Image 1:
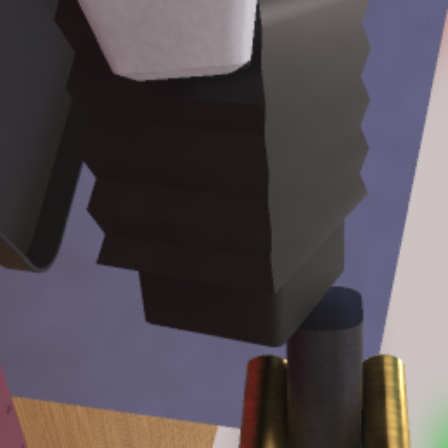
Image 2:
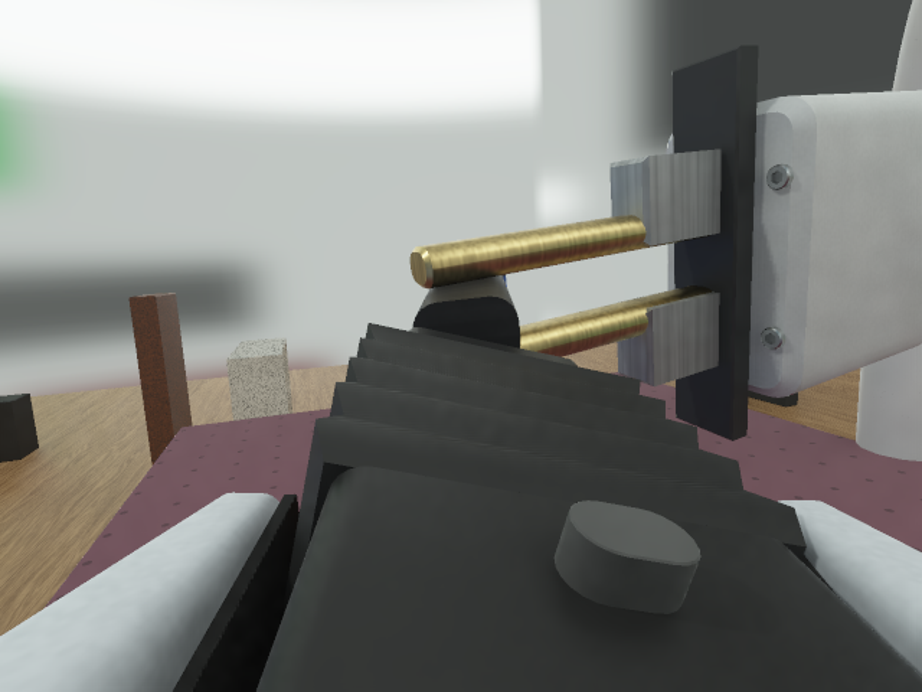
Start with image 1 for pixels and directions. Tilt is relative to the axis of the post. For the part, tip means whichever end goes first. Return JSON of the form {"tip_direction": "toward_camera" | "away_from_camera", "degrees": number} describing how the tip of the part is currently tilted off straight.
{"tip_direction": "away_from_camera", "degrees": 5}
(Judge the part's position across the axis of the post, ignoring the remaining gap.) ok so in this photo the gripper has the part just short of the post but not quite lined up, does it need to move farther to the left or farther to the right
farther to the right
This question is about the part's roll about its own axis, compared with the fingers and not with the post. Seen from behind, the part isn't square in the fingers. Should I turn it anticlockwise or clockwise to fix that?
anticlockwise
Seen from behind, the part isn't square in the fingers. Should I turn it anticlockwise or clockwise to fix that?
anticlockwise
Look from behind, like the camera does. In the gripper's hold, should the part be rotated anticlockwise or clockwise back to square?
It should be rotated anticlockwise by 13 degrees.
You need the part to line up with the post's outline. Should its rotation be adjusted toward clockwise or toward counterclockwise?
It should be adjusted toward counterclockwise.
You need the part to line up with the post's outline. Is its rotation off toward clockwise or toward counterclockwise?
It's off toward clockwise.
